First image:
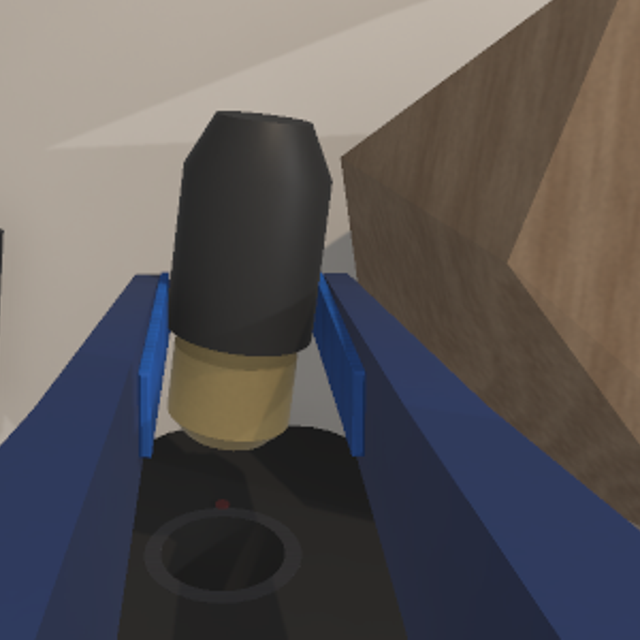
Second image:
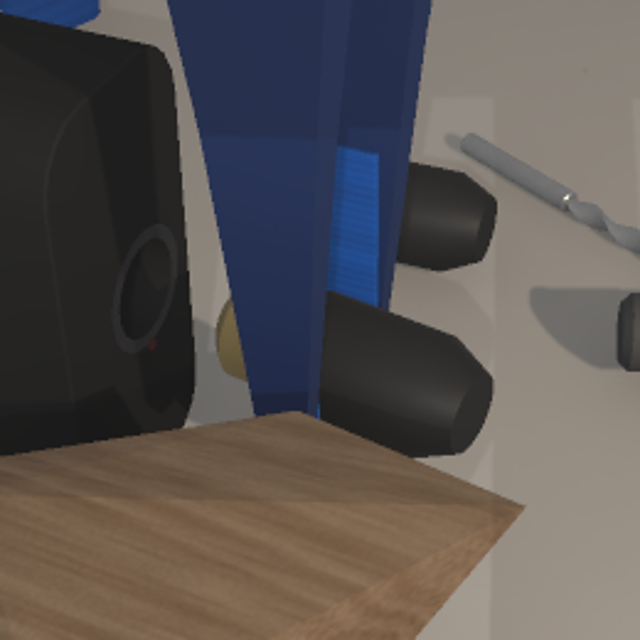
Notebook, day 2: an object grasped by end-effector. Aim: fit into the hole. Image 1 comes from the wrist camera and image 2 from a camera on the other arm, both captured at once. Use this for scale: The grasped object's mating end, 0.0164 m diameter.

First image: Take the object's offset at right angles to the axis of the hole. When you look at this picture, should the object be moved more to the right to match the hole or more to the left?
left
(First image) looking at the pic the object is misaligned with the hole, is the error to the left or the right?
to the right
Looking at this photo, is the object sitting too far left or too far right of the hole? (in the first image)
It's sitting too far right.
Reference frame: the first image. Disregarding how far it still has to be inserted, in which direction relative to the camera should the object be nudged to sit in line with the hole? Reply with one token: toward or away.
toward
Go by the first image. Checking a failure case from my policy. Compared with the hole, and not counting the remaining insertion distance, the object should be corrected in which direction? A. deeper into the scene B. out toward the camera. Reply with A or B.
B
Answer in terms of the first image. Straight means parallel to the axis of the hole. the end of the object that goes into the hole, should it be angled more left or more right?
right
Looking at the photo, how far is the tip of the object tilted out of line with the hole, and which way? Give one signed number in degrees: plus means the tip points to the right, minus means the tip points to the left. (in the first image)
-8°
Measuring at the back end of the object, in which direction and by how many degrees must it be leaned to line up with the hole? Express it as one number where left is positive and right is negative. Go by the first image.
+8°
